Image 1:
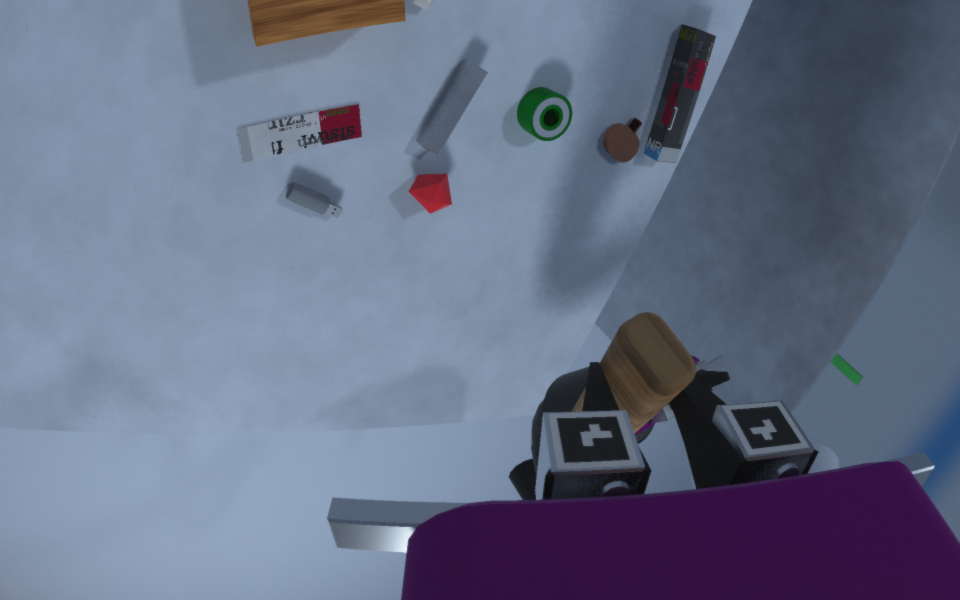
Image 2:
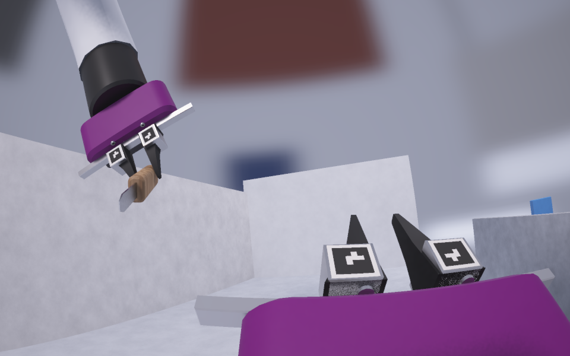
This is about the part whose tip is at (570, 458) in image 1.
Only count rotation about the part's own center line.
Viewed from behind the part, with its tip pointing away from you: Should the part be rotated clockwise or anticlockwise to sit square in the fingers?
clockwise

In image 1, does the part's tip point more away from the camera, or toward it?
away
